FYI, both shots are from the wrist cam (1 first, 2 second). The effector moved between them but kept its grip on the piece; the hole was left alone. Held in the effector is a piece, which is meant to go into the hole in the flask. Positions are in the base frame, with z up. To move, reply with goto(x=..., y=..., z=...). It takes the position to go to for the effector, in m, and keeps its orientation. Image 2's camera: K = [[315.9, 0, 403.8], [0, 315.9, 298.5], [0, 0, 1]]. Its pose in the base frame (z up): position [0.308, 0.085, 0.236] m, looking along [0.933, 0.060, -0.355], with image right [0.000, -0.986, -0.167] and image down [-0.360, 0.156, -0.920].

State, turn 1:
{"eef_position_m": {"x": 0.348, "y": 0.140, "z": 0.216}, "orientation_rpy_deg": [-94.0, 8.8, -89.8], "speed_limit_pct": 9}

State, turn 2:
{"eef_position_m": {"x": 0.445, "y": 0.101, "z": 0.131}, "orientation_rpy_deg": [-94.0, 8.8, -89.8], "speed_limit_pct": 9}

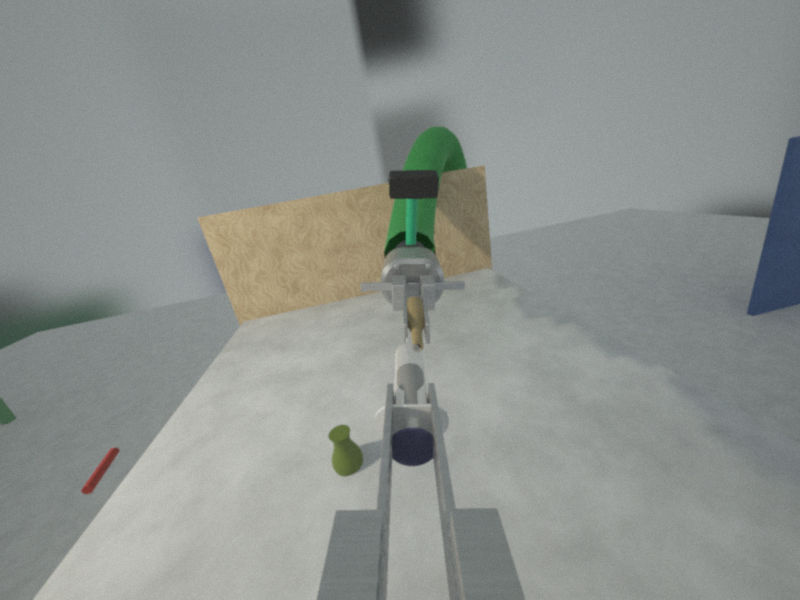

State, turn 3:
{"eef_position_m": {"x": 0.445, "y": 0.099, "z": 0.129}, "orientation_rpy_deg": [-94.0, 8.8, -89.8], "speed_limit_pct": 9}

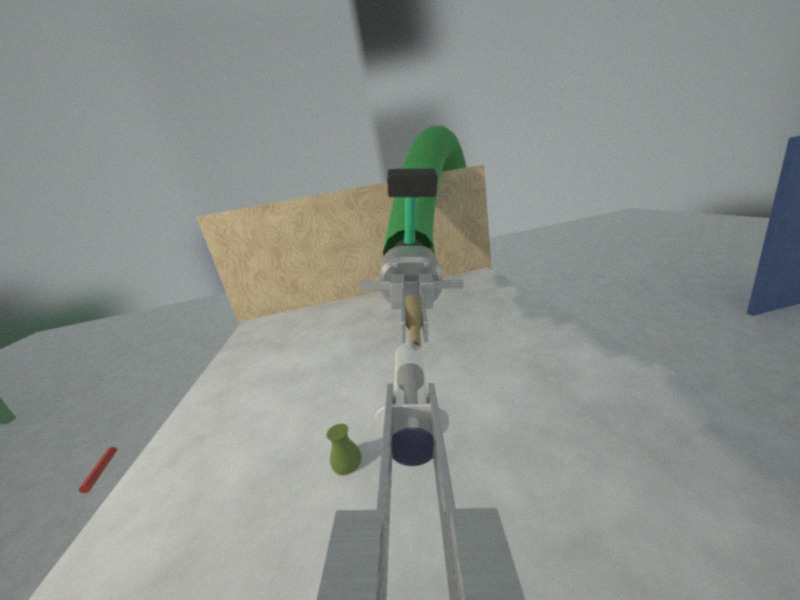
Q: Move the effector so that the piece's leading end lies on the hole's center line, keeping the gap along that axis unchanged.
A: goto(x=0.445, y=0.095, z=0.123)
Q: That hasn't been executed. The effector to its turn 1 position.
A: goto(x=0.348, y=0.140, z=0.216)
